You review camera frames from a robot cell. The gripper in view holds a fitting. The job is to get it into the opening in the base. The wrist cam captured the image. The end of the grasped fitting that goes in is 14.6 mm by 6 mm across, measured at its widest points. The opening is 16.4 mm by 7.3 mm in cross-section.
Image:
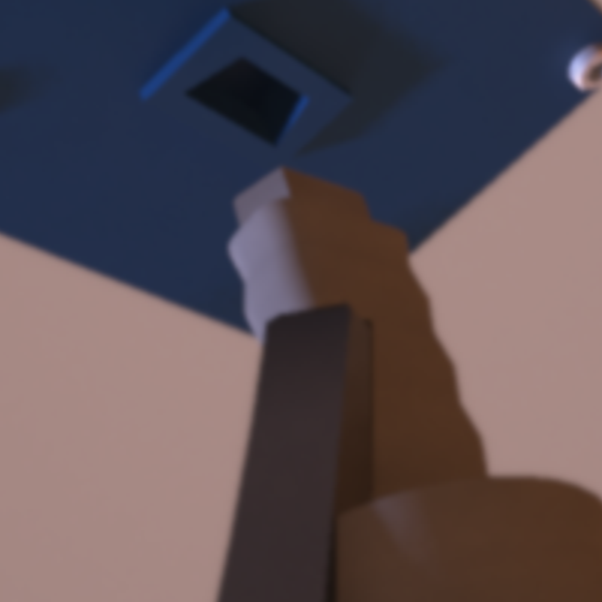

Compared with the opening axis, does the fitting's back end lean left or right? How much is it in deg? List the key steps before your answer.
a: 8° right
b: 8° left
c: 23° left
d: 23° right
Tip at (304, 197)
30 mm back along its center line: (383, 443)
If it were straight, that would be at (428, 425)
The difference has a component of 47.6 px left
At about 11.15 px/mm, that's 47.6 / 11.15 = 4.3 mm
Its back end leans asin(4.3 / 30) = 8° that way, so its tip points right
Answer: b
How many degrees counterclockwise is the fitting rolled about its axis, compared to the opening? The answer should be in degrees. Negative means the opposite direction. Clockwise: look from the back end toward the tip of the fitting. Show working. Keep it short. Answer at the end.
Across its tip, its midline runs from (288, 214) to (321, 179)
Matched to the opening, that would run from (284, 212) to (325, 181)
So it's rolled about 13° counterclockwise
Answer: +13
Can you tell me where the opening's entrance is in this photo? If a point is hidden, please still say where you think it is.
(253, 100)
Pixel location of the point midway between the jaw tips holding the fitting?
(370, 369)
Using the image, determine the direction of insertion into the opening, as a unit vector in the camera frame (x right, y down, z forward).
[-0.40, -0.66, 0.64]
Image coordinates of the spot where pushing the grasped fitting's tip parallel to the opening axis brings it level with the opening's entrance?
(251, 98)
